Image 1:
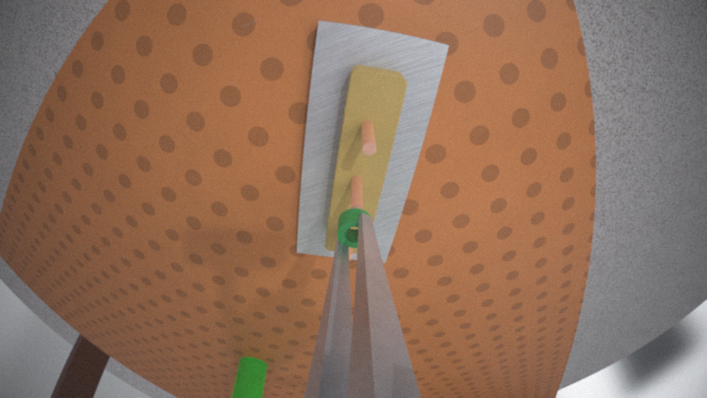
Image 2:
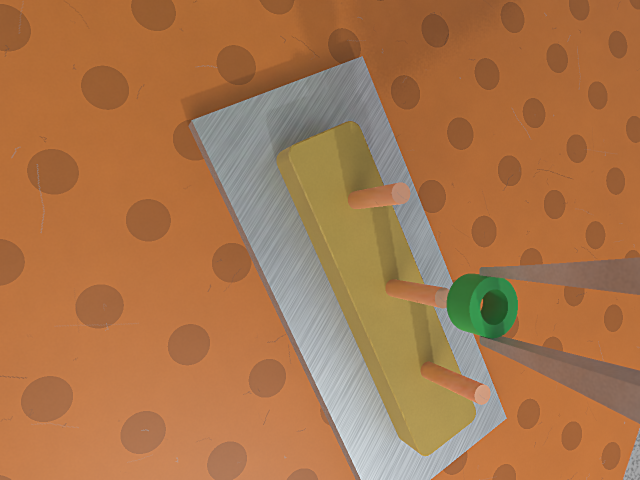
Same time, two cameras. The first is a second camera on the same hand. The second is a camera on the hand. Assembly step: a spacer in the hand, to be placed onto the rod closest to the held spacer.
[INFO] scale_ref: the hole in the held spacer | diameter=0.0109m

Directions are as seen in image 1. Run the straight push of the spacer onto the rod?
Yes. It's lined up and straight, so slide it straight on.
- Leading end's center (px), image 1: [355, 221]
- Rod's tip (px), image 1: [356, 209]
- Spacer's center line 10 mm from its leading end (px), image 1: [355, 233]
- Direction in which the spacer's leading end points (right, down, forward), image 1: [0.00, -0.57, 0.82]
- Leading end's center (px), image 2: [469, 302]
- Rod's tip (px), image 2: [443, 297]
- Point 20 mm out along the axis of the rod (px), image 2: [483, 305]
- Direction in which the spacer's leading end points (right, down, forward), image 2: [-0.38, 0.00, 0.92]
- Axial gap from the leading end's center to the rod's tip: 12 mm
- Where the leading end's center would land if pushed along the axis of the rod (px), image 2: [446, 297]
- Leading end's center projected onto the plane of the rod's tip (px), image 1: [354, 208]
